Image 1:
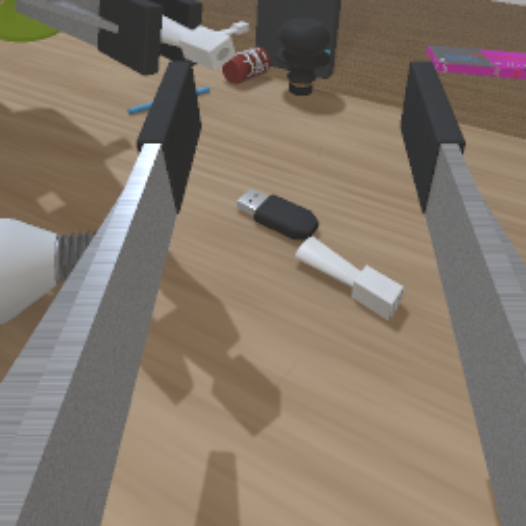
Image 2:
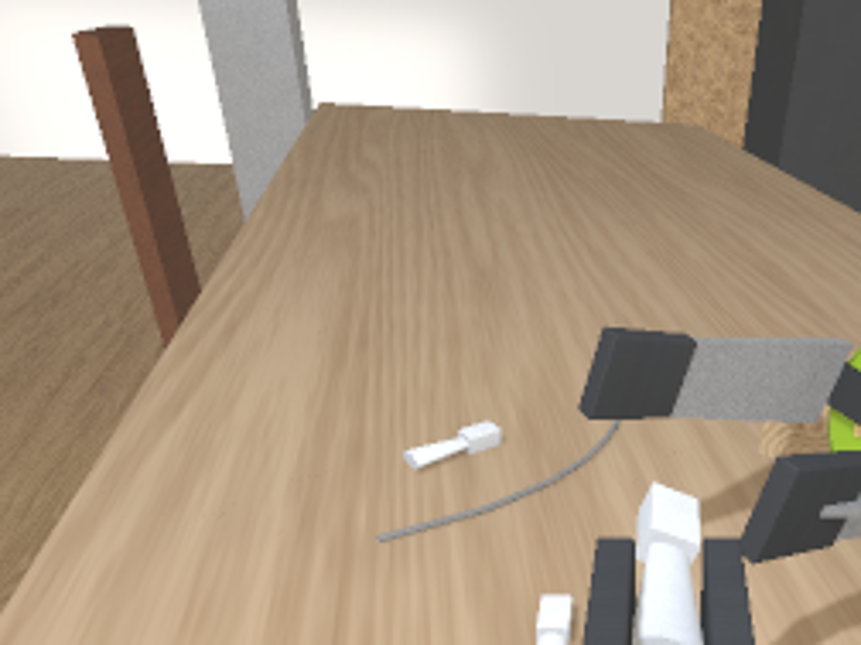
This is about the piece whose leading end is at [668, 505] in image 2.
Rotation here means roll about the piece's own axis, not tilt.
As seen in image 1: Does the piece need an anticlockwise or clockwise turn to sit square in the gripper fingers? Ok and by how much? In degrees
Clockwise, 24.8 deg
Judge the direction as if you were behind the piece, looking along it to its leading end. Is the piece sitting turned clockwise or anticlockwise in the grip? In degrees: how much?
Clockwise, 24.8 deg
